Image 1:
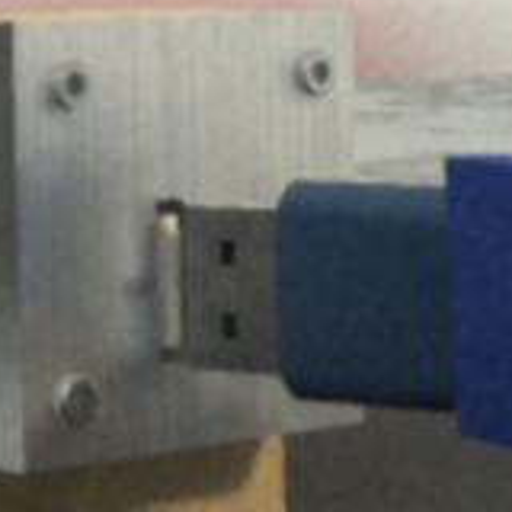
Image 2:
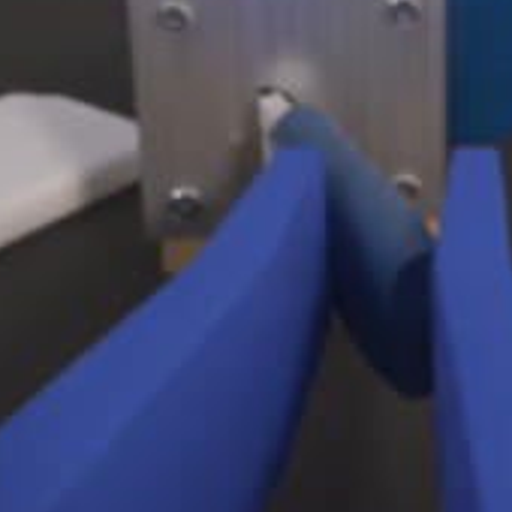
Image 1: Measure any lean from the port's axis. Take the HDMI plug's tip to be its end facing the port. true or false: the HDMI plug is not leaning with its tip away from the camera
true

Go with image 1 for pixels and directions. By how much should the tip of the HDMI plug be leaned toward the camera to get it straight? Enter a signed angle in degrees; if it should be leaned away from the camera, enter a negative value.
-21°

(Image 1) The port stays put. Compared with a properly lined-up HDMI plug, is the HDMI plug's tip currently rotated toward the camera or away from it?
The tip is rotated 21° toward the camera.

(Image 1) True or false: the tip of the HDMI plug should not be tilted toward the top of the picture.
False

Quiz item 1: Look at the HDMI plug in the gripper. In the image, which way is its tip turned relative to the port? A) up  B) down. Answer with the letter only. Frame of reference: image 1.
B

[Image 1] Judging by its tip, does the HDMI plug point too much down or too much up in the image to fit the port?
down
